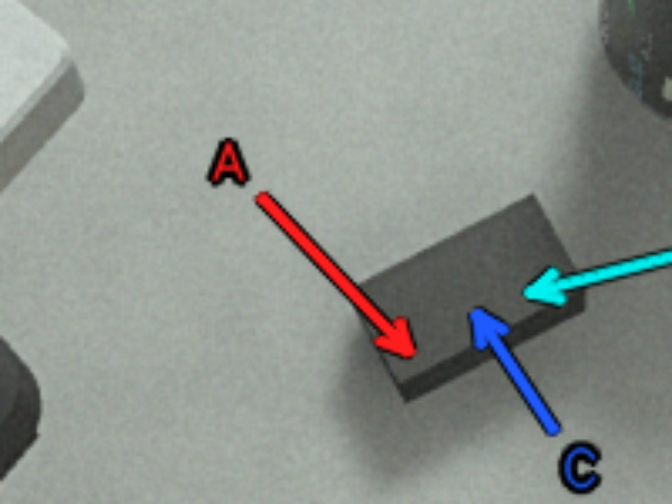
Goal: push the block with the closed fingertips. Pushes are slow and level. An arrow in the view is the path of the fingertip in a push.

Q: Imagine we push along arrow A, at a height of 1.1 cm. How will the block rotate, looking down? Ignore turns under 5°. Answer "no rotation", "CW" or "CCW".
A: CCW
